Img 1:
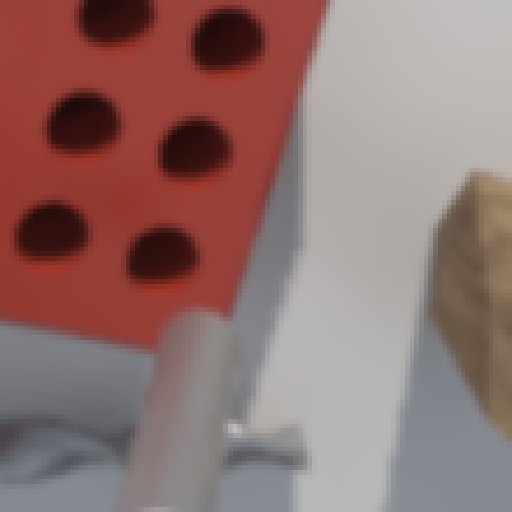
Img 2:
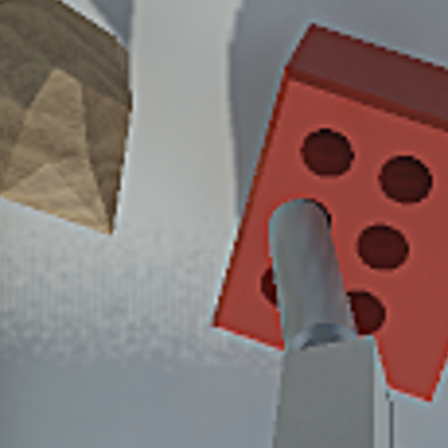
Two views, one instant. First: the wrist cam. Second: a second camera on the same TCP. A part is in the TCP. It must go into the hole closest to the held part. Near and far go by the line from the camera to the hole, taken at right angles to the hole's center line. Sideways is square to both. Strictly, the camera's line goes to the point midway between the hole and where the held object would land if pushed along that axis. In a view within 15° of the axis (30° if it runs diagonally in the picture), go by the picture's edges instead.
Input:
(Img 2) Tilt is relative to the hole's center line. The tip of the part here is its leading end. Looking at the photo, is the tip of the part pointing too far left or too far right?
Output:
It's pointing too far left.

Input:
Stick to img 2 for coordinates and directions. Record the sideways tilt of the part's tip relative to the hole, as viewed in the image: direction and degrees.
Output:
Left, 15°

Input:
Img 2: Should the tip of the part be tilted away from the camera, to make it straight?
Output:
No

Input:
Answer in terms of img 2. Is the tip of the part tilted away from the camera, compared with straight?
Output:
Yes
